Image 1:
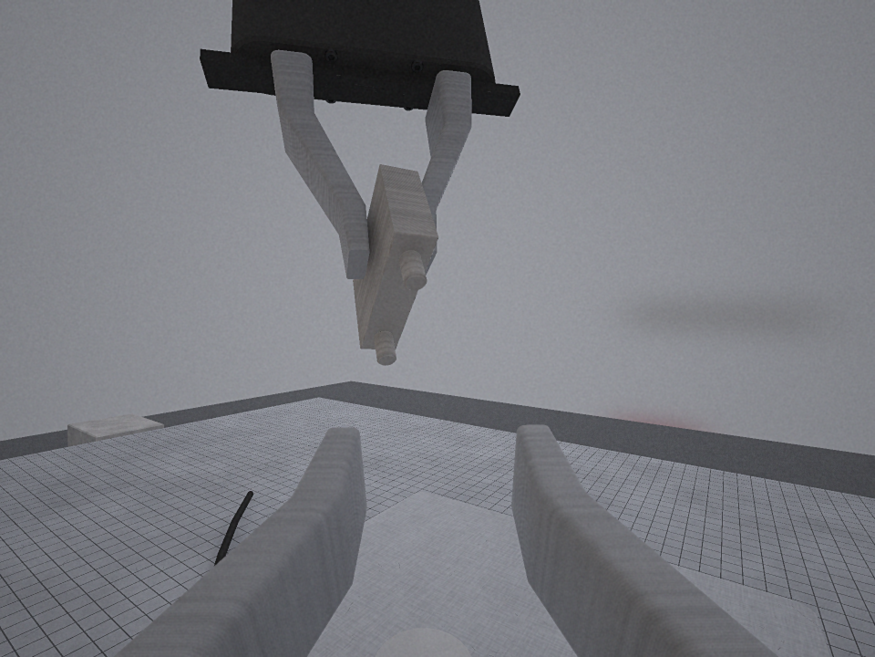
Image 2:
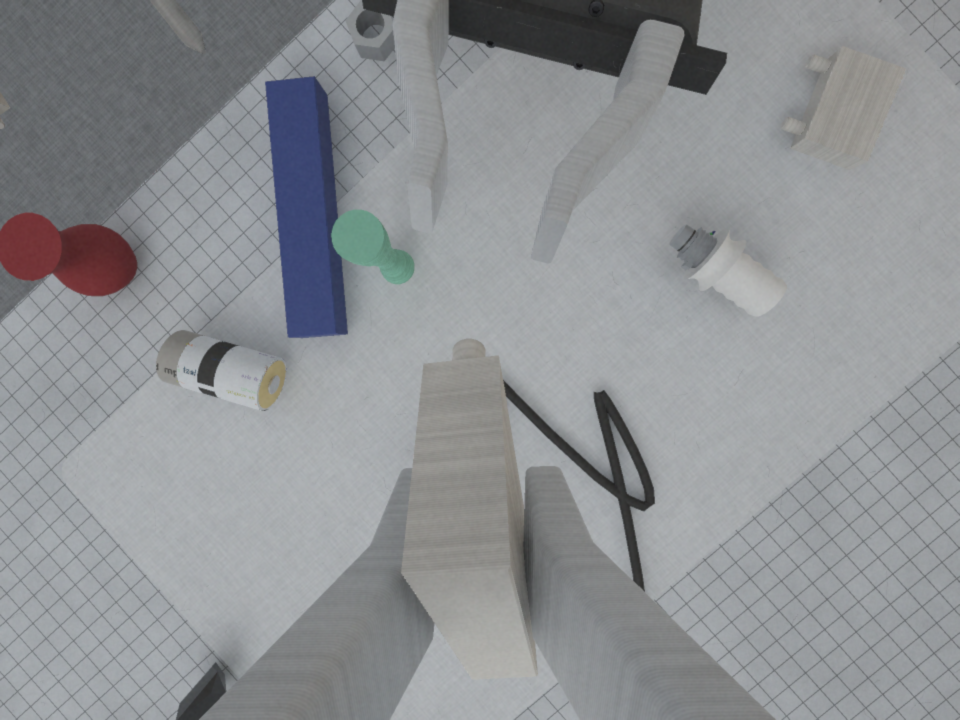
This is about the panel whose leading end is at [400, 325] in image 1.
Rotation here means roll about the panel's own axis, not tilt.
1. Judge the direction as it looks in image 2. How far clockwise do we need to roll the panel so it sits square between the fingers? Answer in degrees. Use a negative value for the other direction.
8
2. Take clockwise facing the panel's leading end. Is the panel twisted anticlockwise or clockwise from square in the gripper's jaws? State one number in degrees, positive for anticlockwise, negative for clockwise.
-8
